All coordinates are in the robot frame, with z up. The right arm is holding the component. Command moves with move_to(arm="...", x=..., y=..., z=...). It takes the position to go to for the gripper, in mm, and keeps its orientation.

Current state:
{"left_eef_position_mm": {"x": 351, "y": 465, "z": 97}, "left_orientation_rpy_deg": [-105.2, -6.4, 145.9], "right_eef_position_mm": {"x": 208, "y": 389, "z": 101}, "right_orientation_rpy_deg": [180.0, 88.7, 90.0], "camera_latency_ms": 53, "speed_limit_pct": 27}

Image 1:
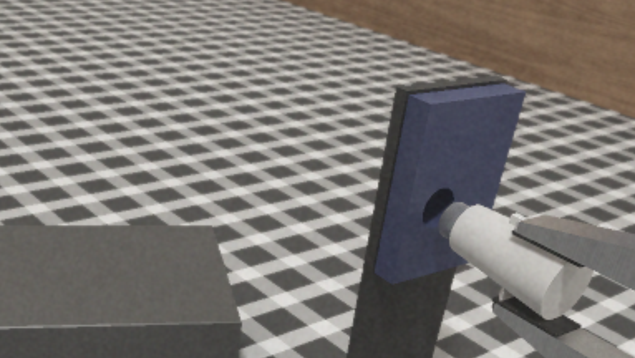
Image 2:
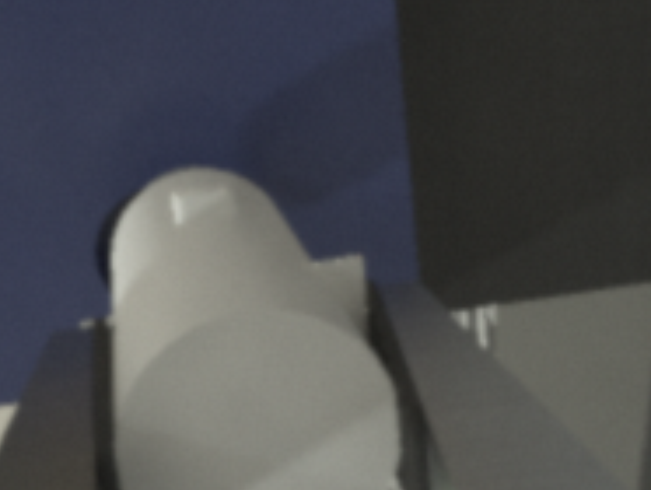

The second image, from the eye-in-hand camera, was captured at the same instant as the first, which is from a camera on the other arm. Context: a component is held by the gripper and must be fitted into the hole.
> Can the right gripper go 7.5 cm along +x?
move_to(arm="right", x=283, y=389, z=101)
